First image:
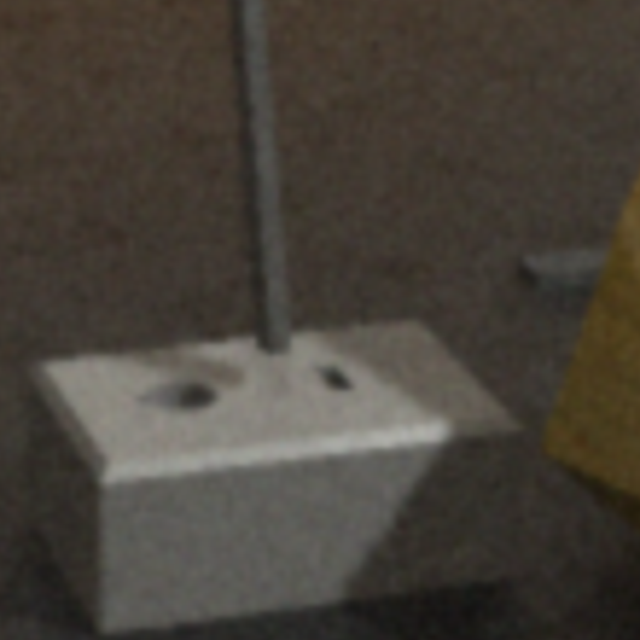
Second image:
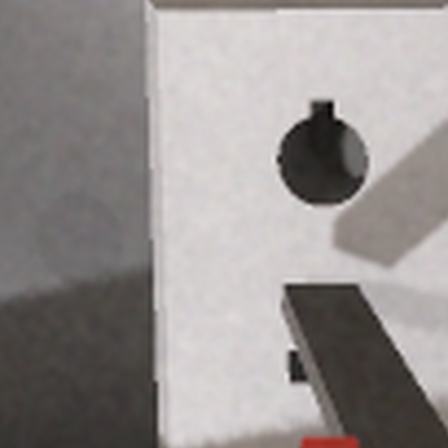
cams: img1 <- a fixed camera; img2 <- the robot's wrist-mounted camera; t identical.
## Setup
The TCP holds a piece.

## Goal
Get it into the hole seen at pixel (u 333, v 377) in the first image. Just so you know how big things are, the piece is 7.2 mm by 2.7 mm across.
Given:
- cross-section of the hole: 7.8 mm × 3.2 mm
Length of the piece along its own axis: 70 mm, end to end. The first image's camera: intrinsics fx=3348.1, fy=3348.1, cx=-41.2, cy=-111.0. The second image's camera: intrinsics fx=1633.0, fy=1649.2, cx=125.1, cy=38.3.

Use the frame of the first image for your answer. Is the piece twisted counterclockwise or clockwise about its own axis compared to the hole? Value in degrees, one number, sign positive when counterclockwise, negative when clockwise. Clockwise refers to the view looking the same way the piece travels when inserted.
-2
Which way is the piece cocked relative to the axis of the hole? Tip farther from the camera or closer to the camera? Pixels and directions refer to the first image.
closer
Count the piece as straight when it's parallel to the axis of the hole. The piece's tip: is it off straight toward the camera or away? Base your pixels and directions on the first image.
Toward, by 15°.
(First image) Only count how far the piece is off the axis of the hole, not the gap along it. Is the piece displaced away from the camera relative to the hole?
No
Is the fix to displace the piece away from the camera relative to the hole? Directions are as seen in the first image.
Yes
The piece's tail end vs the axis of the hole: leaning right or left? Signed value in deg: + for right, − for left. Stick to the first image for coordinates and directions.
-6
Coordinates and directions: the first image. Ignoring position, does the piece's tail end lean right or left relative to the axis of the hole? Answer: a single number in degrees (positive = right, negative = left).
-6
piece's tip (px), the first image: (274, 350)
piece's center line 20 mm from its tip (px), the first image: (261, 197)
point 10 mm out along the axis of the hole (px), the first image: (334, 307)
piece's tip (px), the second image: (319, 298)
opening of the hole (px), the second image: (327, 368)
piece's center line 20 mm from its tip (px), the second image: (348, 355)
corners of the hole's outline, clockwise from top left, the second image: (288, 350), (366, 354), (366, 387), (289, 382)
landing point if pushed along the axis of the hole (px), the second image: (327, 287)
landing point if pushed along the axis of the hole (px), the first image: (273, 384)
